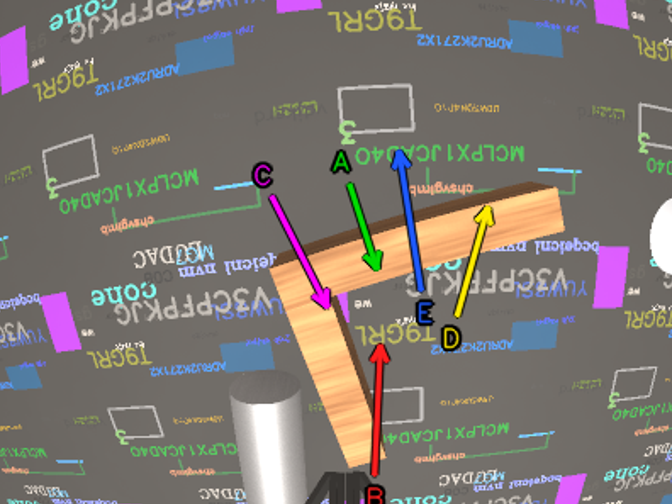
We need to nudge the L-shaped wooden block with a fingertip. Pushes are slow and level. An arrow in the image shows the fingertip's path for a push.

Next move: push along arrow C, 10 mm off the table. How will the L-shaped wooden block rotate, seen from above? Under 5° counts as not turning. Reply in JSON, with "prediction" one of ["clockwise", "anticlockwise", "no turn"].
{"prediction": "anticlockwise"}
